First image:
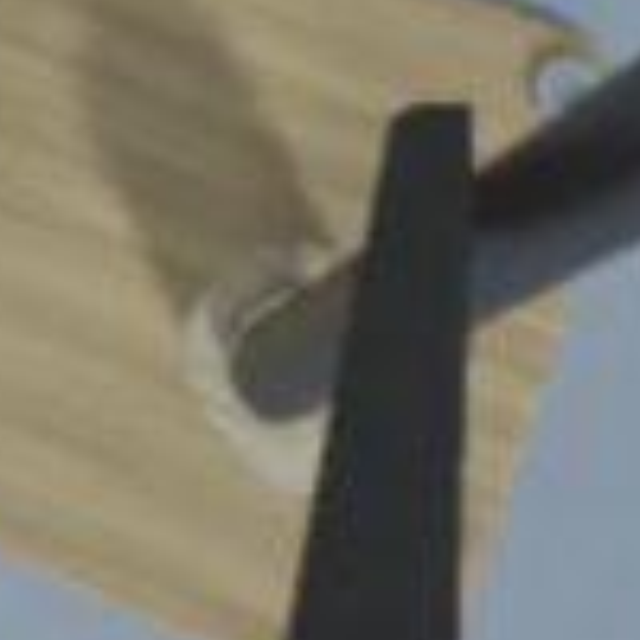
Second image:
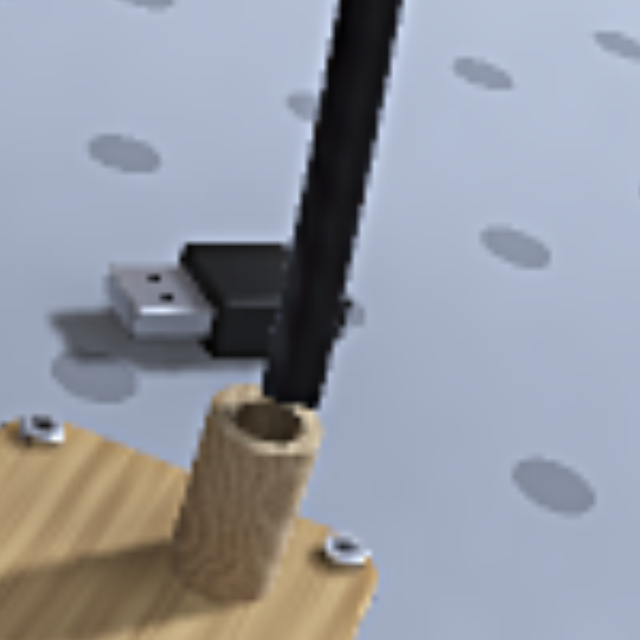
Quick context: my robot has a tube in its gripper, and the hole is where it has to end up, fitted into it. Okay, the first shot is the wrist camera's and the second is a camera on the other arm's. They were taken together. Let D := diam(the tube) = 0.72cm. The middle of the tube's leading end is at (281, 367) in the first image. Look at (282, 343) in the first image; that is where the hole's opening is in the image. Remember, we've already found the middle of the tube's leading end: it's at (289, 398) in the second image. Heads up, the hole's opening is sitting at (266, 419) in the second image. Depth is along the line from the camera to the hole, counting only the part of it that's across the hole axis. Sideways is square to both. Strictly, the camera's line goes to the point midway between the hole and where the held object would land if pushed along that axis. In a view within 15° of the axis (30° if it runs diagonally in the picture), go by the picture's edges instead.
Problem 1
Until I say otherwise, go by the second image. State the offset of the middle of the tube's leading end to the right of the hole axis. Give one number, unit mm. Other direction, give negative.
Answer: 1.9

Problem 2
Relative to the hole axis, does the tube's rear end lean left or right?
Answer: left

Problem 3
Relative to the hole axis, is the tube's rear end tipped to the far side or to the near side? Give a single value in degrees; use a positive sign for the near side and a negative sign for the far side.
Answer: -20
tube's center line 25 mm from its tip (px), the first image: (383, 306)
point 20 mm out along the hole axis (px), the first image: (249, 286)
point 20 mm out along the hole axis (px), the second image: (308, 274)
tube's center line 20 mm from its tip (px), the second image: (325, 230)
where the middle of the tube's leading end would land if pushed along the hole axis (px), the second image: (283, 420)
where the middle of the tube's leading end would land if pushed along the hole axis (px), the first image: (286, 375)
